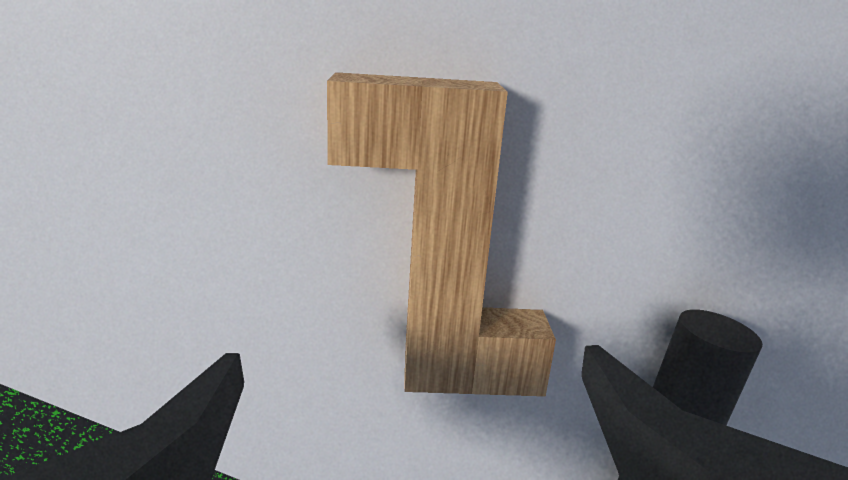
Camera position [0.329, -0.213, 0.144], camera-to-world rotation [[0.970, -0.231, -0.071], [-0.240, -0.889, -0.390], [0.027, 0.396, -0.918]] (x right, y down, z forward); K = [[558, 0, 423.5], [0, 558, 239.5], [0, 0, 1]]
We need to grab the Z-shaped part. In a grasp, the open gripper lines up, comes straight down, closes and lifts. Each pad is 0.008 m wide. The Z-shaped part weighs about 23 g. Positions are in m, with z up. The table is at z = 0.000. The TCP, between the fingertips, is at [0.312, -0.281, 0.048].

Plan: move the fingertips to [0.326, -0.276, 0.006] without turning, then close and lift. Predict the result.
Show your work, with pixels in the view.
Open fingertips: [323, 250] and [584, 245]
Their height above the table: 0.006 m
Way in: clear.
The fingers overlap it by 0.010 m from their tips.
Width at the pads: 0.019 m
Once gripped, the pads press on it head-on.
Weight: about 23 g
Center of mass: [448, 246], 0.001 m horizontally from the middle of where it's gripped
The pads can hold that.
Answer: It's held firmly, and lifts cleanly.

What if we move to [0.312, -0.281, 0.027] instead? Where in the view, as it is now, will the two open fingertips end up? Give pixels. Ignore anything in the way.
[265, 316] and [559, 310]

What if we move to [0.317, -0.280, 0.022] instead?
[285, 298] and [569, 293]

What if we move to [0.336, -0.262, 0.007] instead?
[344, 192] and [617, 188]
